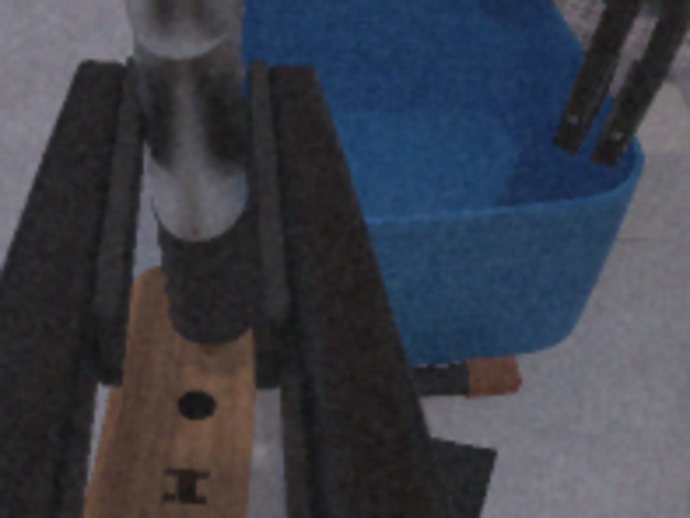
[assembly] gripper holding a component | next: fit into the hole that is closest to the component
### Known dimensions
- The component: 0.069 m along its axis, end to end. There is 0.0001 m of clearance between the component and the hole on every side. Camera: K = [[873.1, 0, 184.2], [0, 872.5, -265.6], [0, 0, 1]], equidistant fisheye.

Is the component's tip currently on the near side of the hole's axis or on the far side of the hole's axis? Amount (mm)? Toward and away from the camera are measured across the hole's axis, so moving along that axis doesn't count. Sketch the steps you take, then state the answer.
Lower end at [215, 339], hole at [196, 405]
Gap along the axis ≈ 24.0 mm
Pushed straight in, it lands at [210, 422]
Its miss has a component of 16.3 px to the near side
Scale that way ≈ 5.1 px/mm
Offset = 16.3 / 5.1 = 3.2 mm
=> 3.2 mm to the near side

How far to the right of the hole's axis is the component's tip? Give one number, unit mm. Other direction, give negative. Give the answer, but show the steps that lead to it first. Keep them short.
Lower end at [215, 339], hole at [196, 405]
Gap along the axis ≈ 24.0 mm
Pushed straight in, it lands at [210, 422]
Its miss has a component of 14.4 px right
Scale that way ≈ 6.56 px/mm
Offset = 14.4 / 6.56 = 2.2 mm
=> 2.2

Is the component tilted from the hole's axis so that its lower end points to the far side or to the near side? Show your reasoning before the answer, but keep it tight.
Lower end at [215, 339]
50 mm back along its center line: [191, 71]
If it were straight, that would be at [230, 54]
The difference has a component of 16.4 px to the near side
At about 5.8 px/mm, that's 16.4 / 5.8 = 2.8 mm
Its back end leans asin(2.8 / 50) = 3° that way, so its lower end points to the far side
=> far side
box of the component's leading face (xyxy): [193, 322, 237, 356]
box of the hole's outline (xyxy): [177, 390, 216, 420]
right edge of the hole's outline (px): [216, 406]
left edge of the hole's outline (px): [177, 404]
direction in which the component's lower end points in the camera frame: [0.07, 0.95, 0.31]
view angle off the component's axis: 32 degrees
